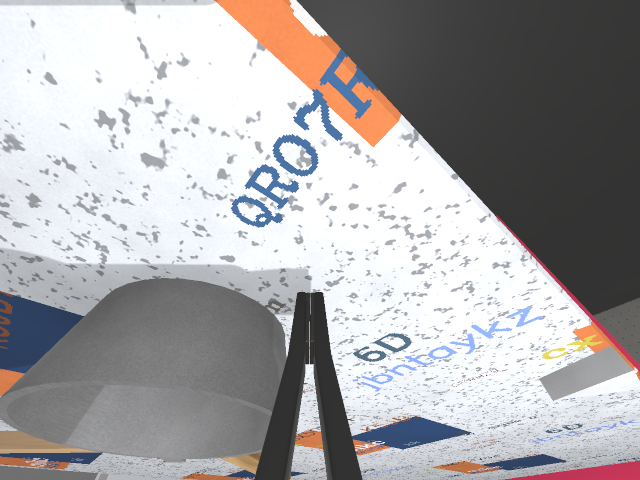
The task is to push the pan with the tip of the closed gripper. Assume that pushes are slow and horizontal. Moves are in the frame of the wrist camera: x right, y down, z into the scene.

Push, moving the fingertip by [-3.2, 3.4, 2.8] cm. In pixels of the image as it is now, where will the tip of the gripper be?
[255, 353]

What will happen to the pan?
It slides, and turns clockwise by about 10° (seen from above).

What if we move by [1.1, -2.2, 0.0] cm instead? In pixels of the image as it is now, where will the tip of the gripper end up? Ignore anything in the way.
[334, 255]

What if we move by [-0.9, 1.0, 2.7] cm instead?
[296, 311]
